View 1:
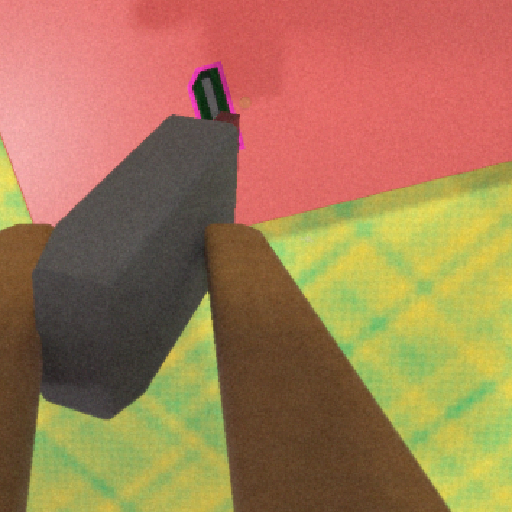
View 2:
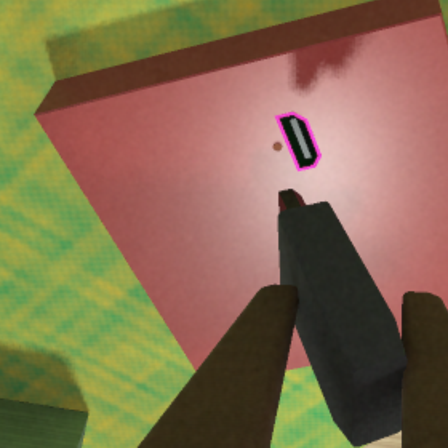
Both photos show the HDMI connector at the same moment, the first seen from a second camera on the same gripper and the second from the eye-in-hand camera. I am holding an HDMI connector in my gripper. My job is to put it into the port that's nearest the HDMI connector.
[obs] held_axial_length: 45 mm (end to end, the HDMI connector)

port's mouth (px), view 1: (214, 110)
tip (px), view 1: (223, 156)
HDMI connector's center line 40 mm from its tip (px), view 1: (97, 315)
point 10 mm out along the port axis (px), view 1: (216, 129)
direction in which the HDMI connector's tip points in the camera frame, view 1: [0.41, -0.36, 0.84]
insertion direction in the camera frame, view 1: [0.07, -0.31, 0.95]
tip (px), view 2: (290, 217)
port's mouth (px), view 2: (300, 141)
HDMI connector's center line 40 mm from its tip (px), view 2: (365, 374)
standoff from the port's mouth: 2.4 cm
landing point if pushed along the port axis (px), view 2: (298, 143)
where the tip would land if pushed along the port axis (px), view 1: (217, 107)

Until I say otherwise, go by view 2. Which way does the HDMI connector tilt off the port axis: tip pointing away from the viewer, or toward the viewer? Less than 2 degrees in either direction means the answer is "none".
away

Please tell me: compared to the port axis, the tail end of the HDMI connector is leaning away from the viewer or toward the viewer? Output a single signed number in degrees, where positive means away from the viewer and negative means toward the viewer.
-8

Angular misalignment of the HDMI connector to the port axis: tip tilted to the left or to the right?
left

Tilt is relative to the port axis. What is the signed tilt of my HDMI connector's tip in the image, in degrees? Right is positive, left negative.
-20°

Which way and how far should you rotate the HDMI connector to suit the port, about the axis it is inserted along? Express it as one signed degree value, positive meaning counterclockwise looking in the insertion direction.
+17°

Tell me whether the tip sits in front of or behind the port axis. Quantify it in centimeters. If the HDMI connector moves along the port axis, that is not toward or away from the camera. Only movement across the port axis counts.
behind, 0.1 cm

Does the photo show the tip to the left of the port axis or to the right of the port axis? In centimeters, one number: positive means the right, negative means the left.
0.0
